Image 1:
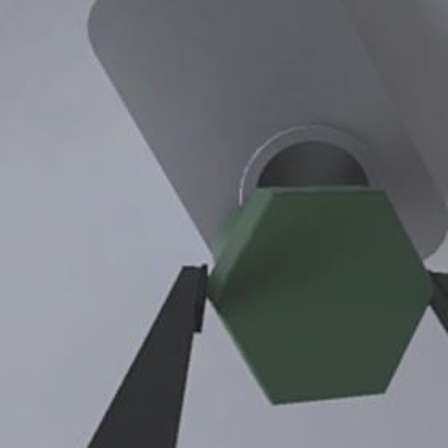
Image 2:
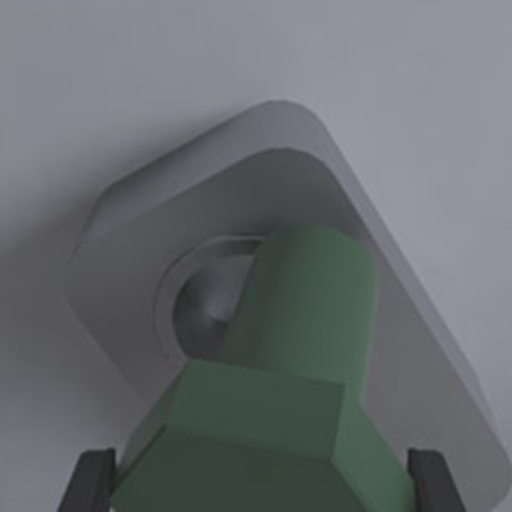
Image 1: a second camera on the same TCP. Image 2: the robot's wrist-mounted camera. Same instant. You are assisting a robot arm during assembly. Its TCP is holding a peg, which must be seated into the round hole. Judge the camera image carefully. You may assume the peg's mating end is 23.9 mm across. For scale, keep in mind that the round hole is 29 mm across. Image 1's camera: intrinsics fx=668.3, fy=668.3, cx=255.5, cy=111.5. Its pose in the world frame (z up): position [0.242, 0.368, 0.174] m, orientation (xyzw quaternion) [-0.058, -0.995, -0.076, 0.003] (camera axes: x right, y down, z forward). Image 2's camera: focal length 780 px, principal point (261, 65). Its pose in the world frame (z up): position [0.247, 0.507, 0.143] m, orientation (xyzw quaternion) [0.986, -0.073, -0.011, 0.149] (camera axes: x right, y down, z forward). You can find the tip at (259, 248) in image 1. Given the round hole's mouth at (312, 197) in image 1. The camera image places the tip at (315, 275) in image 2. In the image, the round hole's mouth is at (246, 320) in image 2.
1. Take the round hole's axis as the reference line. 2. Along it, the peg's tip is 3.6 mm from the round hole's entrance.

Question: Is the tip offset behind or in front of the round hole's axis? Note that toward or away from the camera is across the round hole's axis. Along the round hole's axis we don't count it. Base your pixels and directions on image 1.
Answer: behind

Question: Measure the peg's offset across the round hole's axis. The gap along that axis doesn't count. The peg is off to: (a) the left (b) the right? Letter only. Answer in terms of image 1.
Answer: a

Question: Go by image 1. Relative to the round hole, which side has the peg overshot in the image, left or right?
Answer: Left

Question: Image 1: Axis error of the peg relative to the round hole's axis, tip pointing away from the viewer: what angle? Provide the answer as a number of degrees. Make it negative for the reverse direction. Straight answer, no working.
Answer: +8

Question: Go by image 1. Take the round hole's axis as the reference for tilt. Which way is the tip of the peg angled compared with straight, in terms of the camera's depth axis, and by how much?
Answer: Away from the camera, 8°

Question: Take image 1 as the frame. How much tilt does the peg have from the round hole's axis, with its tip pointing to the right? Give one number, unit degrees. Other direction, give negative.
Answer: -15
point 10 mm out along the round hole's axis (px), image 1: (316, 209)
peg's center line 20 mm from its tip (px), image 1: (282, 263)
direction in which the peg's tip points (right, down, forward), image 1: [-0.25, 0.03, 0.97]
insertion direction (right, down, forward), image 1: [-0.01, -0.15, 0.99]
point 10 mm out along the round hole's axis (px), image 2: (244, 353)
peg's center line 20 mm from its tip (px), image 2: (294, 358)
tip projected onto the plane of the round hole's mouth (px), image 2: (313, 264)
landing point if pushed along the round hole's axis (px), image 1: (259, 243)
